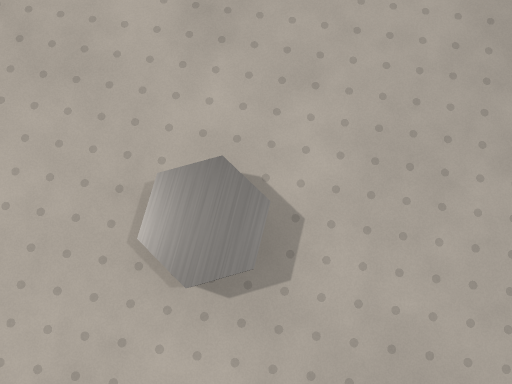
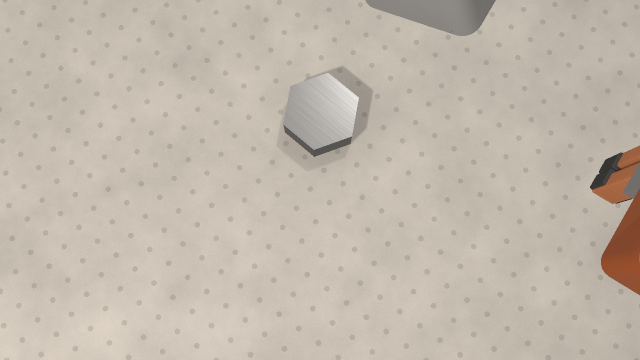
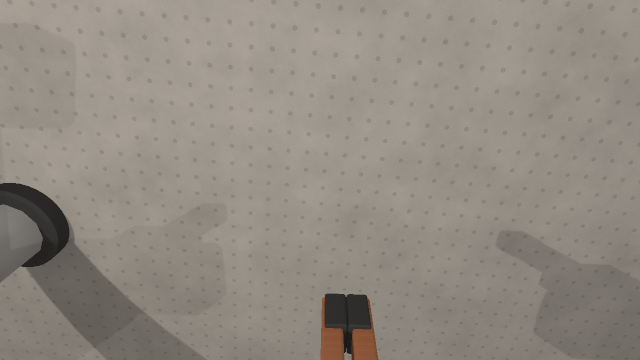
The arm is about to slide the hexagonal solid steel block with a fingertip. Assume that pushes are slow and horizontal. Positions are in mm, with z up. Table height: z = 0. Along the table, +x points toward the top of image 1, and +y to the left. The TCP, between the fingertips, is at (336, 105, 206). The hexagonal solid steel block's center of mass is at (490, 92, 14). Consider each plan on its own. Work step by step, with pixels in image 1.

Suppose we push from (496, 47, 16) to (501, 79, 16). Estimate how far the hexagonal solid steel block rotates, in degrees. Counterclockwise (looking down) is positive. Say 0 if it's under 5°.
Center of mass: (207, 223)
Path: (306, 207) to (237, 197)
Looking along the push, its line passes 13 mm right of the center of mass.
Pushing on the right turns it counterclockwise.
Answer: 20

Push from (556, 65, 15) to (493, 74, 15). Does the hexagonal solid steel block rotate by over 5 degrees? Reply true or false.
Center of mass: (207, 223)
Path: (266, 86) to (247, 216)
Looking along the push, its line passes 17 mm left of the center of mass.
Pushing on the left turns it clockwise.
Answer: true

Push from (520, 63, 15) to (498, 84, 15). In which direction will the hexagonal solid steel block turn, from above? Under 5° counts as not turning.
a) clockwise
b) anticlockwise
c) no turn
Center of mass: (207, 223)
Path: (271, 159) to (226, 204)
The line of the push goes through the center of mass.
That leaves almost no lever to turn it.
Answer: c

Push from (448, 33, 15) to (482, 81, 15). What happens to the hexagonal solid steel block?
Center of mass: (207, 223)
Path: (340, 317) to (231, 239)
The line of the push goes through the center of mass.
That leaves almost no lever to turn it.
Answer: It slides along with almost no turn.
